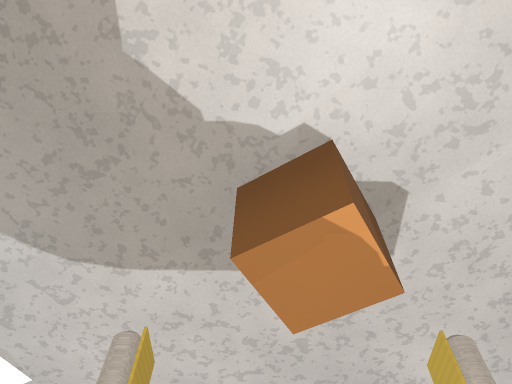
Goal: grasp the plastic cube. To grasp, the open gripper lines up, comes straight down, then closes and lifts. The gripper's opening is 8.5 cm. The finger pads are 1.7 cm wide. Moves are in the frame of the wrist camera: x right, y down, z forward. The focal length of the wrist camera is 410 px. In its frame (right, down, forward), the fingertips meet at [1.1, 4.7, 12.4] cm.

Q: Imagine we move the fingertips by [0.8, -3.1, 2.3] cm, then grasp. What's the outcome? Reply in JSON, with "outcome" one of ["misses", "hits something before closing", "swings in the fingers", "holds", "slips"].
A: {"outcome": "holds"}

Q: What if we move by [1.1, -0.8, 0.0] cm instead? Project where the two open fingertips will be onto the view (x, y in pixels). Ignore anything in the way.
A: [187, 316] and [468, 320]

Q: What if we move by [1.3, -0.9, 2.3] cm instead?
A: [204, 296] and [441, 299]
